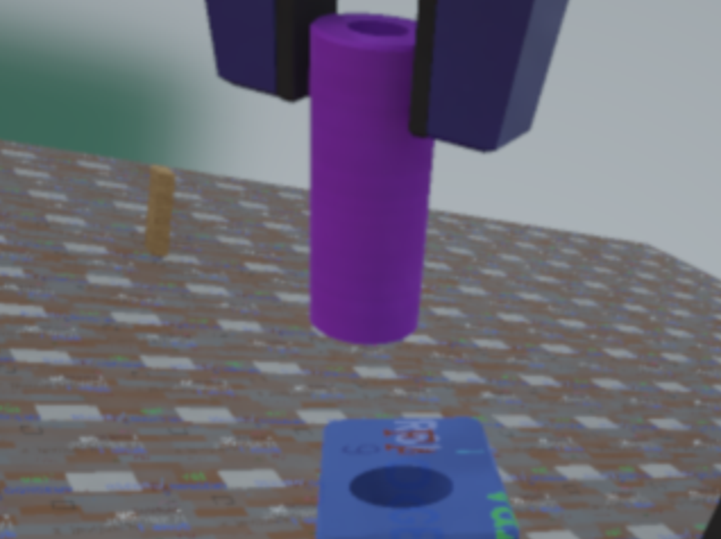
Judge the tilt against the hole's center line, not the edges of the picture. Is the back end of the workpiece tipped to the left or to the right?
right

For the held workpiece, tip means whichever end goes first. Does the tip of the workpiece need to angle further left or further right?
Further right

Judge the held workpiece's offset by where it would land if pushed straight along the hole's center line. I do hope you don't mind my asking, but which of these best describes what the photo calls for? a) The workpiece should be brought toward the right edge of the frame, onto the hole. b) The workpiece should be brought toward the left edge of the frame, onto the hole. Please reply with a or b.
a

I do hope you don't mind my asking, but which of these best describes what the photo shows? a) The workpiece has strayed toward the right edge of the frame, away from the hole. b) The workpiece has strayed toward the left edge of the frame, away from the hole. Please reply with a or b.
b

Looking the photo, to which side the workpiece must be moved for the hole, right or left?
Right

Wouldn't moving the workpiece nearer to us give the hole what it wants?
Yes

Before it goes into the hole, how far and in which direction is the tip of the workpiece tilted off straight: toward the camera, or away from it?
13° away from the camera
